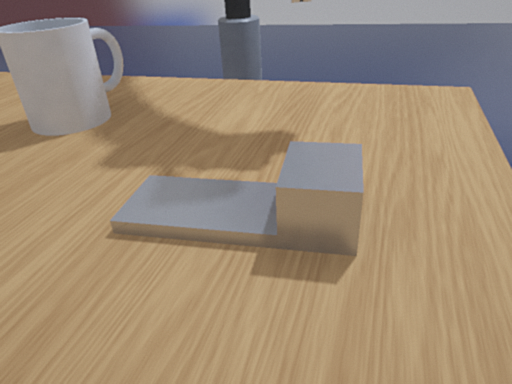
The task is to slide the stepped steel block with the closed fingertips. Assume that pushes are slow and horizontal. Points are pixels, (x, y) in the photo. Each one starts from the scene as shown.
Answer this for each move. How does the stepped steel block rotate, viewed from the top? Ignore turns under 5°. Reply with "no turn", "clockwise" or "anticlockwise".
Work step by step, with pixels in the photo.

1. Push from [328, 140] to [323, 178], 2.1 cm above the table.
Center of mass: [277, 199]
Looking along the push, its line passes 2.6 cm left of the center of mass.
Pushing on the left turns it clockwise.
Answer: clockwise

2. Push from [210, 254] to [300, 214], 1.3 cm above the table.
Center of mass: [277, 199]
Looking along the push, its line passes 1.9 cm right of the center of mass.
Pushing on the right turns it counterclockwise.
Answer: anticlockwise

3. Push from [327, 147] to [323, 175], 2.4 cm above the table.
Center of mass: [277, 199]
Looking along the push, its line passes 2.6 cm left of the center of mass.
Pushing on the left turns it clockwise.
Answer: clockwise

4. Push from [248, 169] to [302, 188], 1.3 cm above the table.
Center of mass: [277, 199]
Looking along the push, its line passes 2.2 cm left of the center of mass.
Pushing on the left turns it clockwise.
Answer: clockwise

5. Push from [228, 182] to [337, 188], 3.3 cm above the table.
Center of mass: [277, 199]
Looking along the push, its line passes 1.5 cm right of the center of mass.
Pushing on the right turns it counterclockwise.
Answer: anticlockwise
